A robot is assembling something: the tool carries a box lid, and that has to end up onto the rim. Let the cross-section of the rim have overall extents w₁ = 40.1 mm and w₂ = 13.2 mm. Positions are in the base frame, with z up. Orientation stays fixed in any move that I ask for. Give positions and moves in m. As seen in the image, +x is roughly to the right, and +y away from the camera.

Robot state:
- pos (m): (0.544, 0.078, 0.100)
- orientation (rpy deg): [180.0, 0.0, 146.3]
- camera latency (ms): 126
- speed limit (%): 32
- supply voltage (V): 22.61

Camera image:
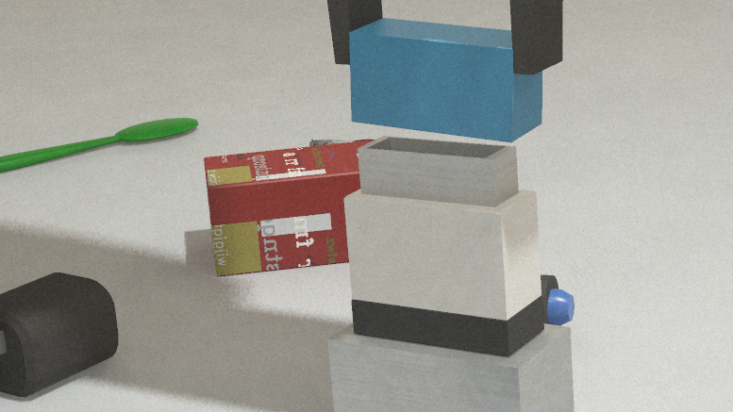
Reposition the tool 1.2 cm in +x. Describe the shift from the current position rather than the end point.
(0.012, 0.000, 0.000)
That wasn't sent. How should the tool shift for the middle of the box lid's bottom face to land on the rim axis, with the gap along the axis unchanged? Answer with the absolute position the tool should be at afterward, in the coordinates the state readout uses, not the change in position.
(0.541, 0.084, 0.100)
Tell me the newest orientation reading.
[180.0, 0.0, 146.3]
